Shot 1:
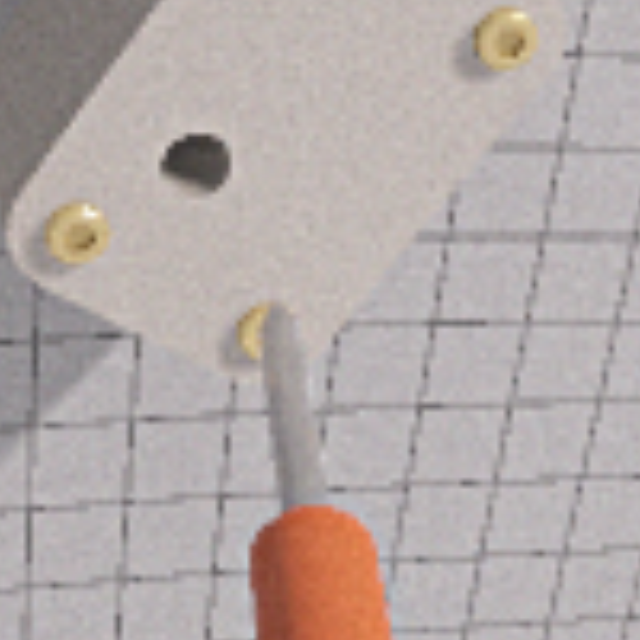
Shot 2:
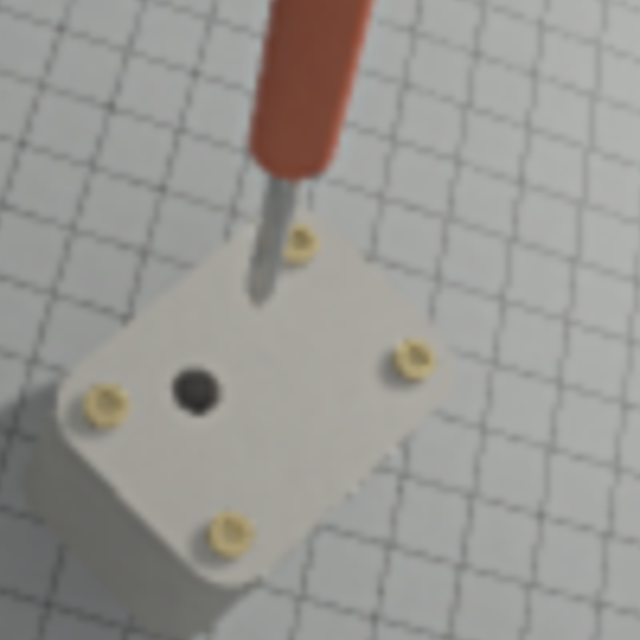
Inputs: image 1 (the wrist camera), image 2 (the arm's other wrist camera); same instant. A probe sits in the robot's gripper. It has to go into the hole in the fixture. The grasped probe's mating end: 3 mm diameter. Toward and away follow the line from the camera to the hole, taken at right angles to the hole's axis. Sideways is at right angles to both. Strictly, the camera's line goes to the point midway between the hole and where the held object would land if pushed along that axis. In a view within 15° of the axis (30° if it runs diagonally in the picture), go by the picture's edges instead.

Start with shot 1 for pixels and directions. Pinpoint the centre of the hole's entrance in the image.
(195, 166)

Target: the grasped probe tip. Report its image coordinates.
(274, 301)

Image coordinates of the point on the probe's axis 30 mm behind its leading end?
(312, 560)

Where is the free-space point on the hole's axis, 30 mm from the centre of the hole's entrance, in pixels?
(293, 363)

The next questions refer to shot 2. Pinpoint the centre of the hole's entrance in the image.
(196, 390)

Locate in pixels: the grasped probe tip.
(256, 307)

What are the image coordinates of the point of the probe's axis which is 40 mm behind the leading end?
(307, 70)

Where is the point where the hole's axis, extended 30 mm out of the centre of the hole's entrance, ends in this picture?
(271, 270)

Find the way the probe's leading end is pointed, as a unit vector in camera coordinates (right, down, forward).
[-0.10, 0.51, 0.85]

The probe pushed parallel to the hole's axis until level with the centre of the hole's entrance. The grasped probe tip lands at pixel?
(203, 391)

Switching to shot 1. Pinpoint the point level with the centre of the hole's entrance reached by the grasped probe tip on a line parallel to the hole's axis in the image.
(205, 164)

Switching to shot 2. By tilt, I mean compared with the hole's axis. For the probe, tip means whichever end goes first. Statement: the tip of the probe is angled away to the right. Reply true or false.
true

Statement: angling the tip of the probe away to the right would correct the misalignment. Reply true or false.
false

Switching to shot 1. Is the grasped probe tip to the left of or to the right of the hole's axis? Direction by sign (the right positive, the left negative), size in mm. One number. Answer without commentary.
1
